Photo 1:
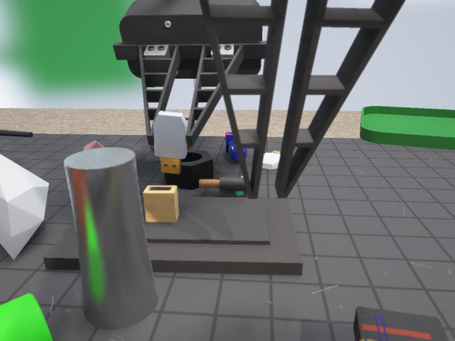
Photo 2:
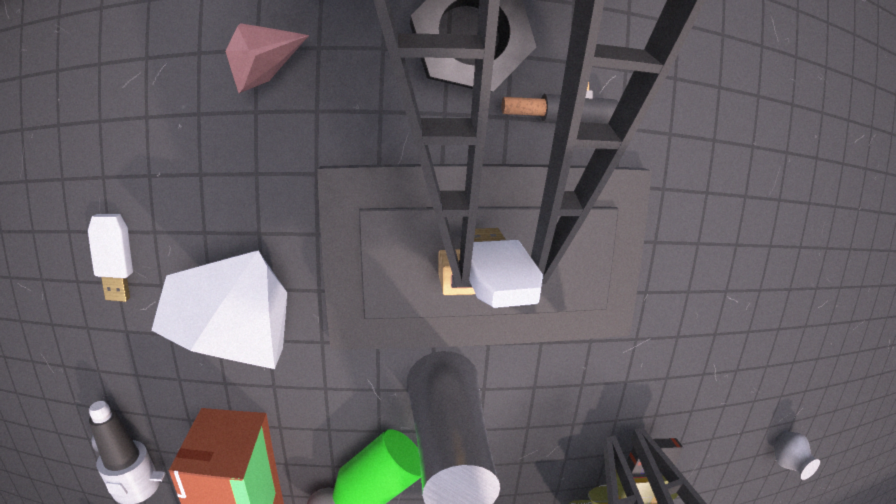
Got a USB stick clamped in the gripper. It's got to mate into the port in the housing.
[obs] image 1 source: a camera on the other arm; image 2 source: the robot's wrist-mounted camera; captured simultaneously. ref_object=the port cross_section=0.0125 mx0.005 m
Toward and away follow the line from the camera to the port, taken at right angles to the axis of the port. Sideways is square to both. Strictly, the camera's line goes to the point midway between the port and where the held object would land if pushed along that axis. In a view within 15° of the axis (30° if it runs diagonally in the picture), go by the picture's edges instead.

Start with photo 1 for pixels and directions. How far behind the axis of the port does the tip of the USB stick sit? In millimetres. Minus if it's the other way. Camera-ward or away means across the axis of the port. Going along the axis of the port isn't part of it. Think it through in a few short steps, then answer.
Photo 1: tip at [170, 171], port at [160, 188]
Photo 2: tip at [480, 234], port at [468, 280]
Let g be the gap along the axis, d the offset away from photo 1's camera, and s the offset to the right in photo 1
s ≈ 7.2 mm
In photo 1 it looks 10.1 mm out along the axis: 0.92 g + 0.4 d - 0.01 s = 10.1
In photo 2 it looks -13.1 mm out along the axis: 0.39 g - 0.91 d + 0.11 s = -13.1
Solving: g = 3.7 mm, d = 16.9 mm
So: 16.9

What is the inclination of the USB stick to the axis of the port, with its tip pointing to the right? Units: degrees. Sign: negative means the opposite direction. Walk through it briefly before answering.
Tip at [170, 171]
30 mm back along its center line: [170, 128]
If it were straight, that would be at [167, 125]
The difference has a component of 2.7 px to the right
At about 1.7 px/mm, that's 2.7 / 1.7 = 1.6 mm
Its rear end leans asin(1.6 / 30) = 3° that way, so its tip points to the left
So: -3

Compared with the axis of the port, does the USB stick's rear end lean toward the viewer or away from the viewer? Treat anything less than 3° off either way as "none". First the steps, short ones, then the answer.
If it were straight, the USB stick would be seen about 69° from end-on
It's seen about 58° from end-on
Its rear end leans 69 - 58 = 11° toward the viewer, so its tip points away from the viewer
So: Toward

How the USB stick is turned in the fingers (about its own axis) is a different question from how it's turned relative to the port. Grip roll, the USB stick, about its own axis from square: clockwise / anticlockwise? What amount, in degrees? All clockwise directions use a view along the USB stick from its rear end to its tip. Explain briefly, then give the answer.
Across its tip, its midline runs from [161, 170] to [180, 172]
Square in the fingers, that would run from [161, 170] to [180, 172]
So it's rolled about 0°
So: 0°
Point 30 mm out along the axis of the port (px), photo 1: [156, 139]
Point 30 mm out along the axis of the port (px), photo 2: [482, 317]
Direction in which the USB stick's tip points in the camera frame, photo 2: [-0.19, -0.46, 0.87]
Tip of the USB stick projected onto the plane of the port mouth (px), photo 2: [478, 231]
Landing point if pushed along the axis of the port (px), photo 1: [171, 177]
